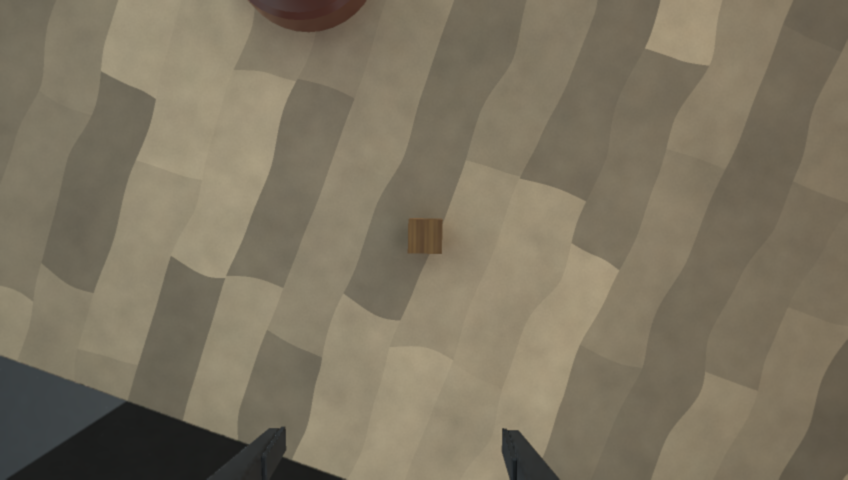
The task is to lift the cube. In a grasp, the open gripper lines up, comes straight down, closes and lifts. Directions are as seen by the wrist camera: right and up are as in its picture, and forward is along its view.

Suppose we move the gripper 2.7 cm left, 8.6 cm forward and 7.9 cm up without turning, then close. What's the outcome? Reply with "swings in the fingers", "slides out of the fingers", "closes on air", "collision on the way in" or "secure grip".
collision on the way in

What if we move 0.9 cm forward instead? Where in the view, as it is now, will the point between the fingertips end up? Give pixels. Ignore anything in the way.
(395, 428)

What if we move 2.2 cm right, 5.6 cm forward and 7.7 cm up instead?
(440, 249)
